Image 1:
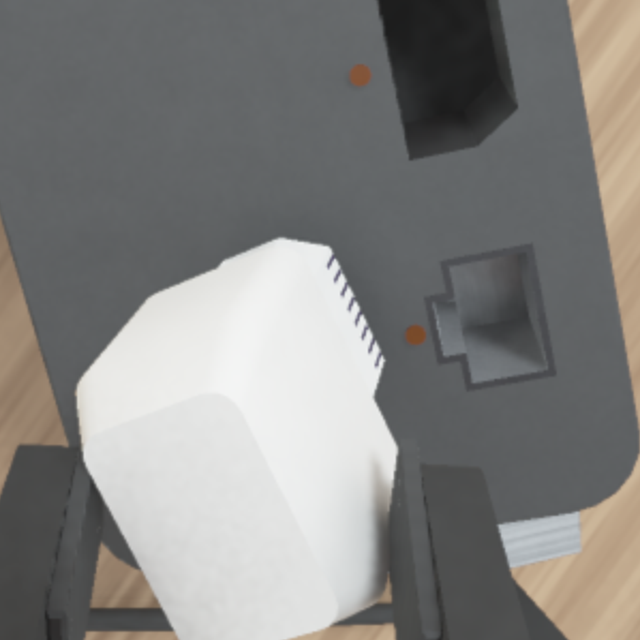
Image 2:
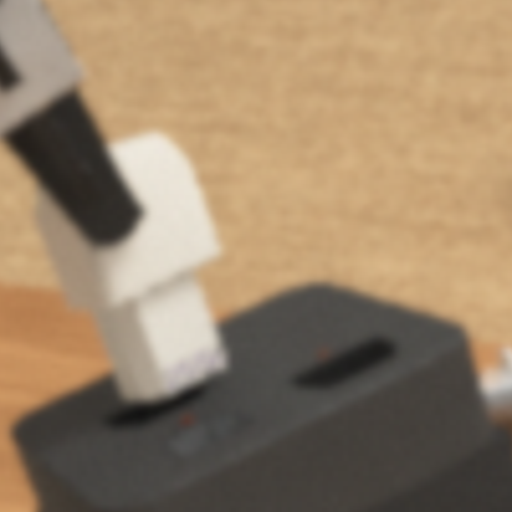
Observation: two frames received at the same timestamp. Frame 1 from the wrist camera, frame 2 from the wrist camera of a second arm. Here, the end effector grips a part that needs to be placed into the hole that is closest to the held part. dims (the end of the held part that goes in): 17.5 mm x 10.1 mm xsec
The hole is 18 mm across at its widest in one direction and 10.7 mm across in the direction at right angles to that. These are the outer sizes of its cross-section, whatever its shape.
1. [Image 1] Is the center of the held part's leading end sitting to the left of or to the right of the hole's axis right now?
Right
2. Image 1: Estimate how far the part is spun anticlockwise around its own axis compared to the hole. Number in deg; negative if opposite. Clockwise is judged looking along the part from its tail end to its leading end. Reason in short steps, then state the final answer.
Across its leading end, its midline runs from [270, 241] to [347, 399]
Matched to the hole, that would run from [289, 235] to [328, 404]
So it's rolled about 13° anticlockwise
Answer: 13
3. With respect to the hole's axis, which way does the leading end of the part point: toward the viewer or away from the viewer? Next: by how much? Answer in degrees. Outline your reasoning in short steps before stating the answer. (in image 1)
If it were straight, the part would be seen about 21° from end-on
It's seen about 23° from end-on
Its tail end leans 23 - 21 = 2° away from the viewer, so its leading end points toward the viewer
Answer: Toward, 2 deg
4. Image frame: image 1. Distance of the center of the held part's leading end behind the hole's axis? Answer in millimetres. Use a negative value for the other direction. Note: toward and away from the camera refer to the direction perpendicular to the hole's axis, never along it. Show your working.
Image 1: leading end at [309, 321], hole at [297, 356]
Image 2: leading end at [182, 379], hole at [159, 404]
Let g be the gap along the axis, d the offset away from image 1's camera, and s the offset to the right in image 1
s ≈ 0.8 mm
In image 1 it looks -3.4 mm out along the axis: 0.38 g + 0.92 d - 0.01 s = -3.4
In image 2 it looks 2.7 mm out along the axis: 0.93 g + 0.02 d - 0.36 s = 2.7
Solving: g = 3.3 mm, d = -5.1 mm
Answer: -5.1
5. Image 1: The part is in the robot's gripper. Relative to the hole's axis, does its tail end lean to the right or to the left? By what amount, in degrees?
Left, 7 deg
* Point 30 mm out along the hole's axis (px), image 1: [278, 502]
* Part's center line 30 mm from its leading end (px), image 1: [241, 465]
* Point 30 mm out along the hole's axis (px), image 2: [100, 241]
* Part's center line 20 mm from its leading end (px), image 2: [140, 267]
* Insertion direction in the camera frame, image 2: [0.31, 0.89, 0.34]
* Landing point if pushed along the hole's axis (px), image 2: [188, 396]
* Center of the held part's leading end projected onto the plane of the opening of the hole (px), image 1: [310, 309]
